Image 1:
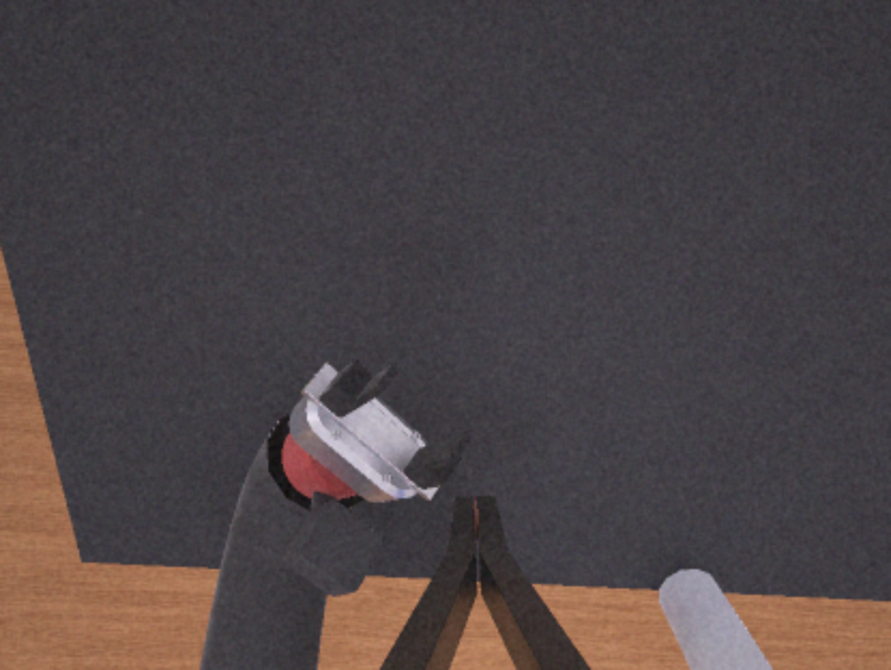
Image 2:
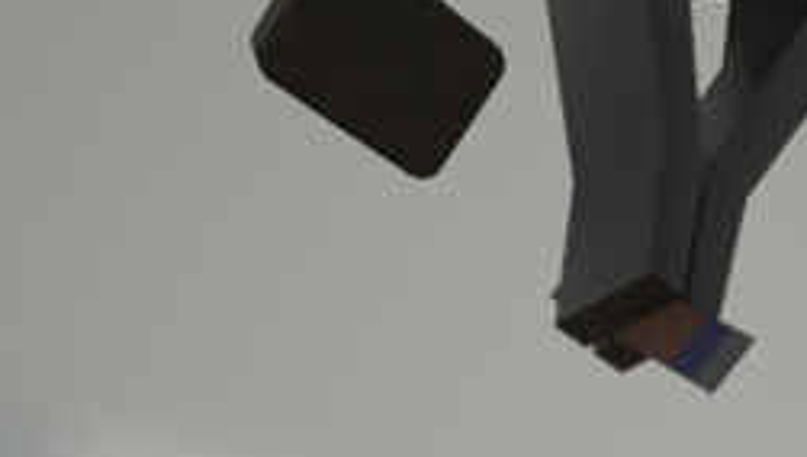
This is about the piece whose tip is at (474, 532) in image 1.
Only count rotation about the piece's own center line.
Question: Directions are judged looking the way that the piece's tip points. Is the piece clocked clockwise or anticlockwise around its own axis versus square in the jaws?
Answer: anticlockwise
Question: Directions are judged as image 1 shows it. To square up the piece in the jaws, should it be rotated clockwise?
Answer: yes
